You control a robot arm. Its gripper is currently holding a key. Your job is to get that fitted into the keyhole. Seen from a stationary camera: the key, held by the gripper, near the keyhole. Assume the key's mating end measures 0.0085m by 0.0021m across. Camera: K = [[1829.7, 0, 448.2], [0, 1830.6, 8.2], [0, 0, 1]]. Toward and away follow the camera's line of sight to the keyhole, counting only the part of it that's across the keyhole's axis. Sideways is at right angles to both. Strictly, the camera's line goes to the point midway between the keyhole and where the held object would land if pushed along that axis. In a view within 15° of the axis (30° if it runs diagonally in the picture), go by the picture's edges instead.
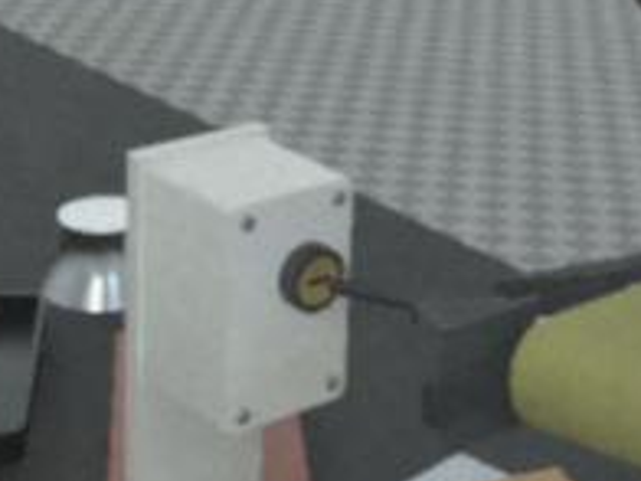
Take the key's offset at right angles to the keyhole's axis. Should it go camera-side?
No.

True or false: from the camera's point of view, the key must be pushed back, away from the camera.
True

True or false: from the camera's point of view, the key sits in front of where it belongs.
True

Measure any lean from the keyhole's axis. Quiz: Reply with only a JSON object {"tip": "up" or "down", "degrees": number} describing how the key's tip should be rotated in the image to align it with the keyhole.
{"tip": "up", "degrees": 16}

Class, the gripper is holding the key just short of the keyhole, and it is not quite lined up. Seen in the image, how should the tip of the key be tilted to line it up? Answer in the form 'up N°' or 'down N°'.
up 16°

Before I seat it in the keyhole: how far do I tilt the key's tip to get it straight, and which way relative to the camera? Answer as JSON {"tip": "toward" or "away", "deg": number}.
{"tip": "away", "deg": 22}

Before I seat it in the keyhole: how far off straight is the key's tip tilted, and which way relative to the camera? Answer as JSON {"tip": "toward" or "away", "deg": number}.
{"tip": "toward", "deg": 22}

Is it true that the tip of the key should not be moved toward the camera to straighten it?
Yes
